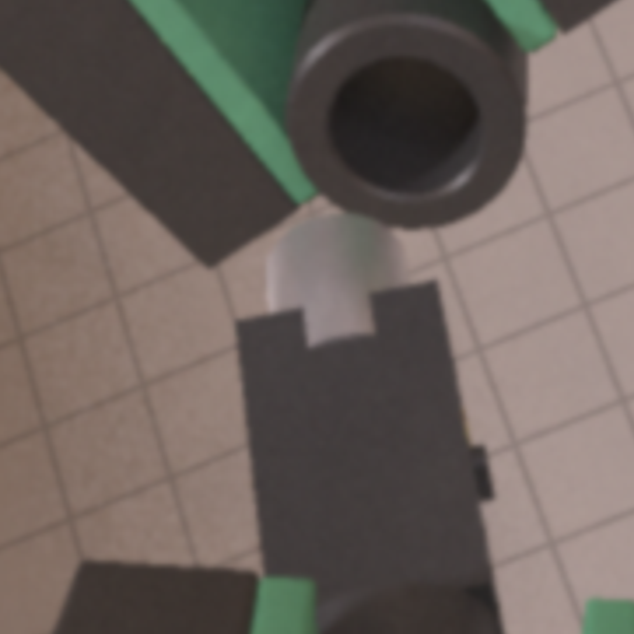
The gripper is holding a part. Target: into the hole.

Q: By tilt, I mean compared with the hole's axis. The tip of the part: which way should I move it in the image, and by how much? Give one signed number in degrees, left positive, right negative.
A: -12°
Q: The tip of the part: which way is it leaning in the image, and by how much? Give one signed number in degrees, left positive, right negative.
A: 12°
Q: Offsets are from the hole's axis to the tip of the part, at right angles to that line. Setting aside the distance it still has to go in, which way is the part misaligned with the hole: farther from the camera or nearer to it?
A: Farther
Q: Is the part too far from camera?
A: Yes
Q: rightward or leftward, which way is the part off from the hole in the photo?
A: leftward
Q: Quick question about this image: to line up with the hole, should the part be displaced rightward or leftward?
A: It should be displaced rightward.
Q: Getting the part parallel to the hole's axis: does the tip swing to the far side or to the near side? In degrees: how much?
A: 9 deg to the far side
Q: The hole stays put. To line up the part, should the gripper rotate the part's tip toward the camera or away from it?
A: Rotate the tip 9° away from the camera.
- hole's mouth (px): (405, 131)
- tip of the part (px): (336, 263)
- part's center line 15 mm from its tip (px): (366, 464)
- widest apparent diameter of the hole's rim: 153 px
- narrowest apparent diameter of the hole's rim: 135 px
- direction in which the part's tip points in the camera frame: [-0.14, -0.87, 0.48]
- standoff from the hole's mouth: 1.20 cm
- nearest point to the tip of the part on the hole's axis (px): (393, 245)
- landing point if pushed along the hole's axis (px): (351, 148)
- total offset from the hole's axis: 0.37 cm
